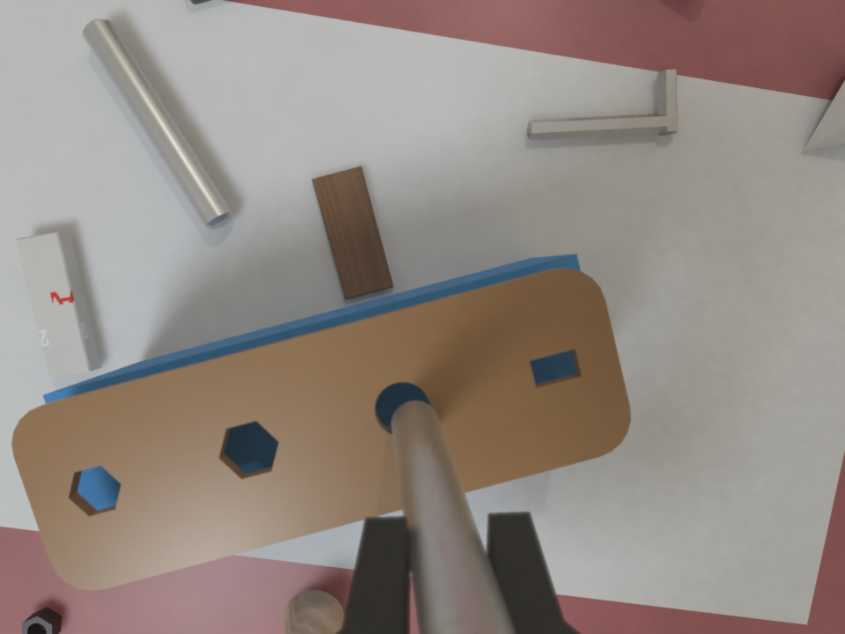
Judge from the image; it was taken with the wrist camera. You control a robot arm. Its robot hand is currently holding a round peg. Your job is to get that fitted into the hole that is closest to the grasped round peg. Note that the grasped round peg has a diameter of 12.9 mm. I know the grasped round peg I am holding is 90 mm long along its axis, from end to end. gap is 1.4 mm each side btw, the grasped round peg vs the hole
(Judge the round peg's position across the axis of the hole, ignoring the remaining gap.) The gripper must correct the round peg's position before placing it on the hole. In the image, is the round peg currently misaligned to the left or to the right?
To the right
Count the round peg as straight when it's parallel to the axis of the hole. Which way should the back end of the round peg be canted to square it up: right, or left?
It should be canted left.
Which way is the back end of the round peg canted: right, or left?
It's canted right.
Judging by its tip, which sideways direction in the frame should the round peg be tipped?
Right
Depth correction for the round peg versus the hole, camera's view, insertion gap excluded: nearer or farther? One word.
nearer
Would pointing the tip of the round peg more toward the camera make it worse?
Yes
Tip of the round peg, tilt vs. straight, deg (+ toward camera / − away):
6°
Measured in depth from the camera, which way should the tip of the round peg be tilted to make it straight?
Away from the camera
